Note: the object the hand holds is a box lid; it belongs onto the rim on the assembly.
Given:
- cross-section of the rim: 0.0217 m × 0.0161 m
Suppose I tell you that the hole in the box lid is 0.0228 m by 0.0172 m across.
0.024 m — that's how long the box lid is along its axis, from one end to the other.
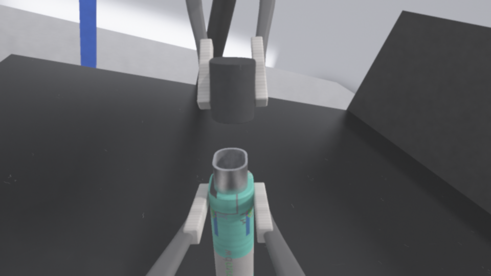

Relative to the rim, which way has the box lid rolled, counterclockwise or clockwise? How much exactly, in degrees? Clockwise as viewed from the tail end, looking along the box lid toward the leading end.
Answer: 0°
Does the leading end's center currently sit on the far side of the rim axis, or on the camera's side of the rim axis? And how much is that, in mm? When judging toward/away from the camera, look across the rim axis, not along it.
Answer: 7.8 mm to the far side
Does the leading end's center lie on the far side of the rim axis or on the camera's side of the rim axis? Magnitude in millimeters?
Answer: 7.8 mm to the far side
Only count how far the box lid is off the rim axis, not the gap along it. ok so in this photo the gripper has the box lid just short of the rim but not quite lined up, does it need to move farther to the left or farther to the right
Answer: farther to the left
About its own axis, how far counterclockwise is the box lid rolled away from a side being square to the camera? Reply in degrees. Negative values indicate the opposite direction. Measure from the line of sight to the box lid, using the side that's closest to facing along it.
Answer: -2
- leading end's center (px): x=232, y=114
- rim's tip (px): x=230, y=158
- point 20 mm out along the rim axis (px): x=228, y=118
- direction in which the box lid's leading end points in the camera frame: [-0.02, 0.91, 0.42]
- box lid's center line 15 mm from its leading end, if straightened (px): x=231, y=82
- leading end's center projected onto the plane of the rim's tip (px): x=234, y=150
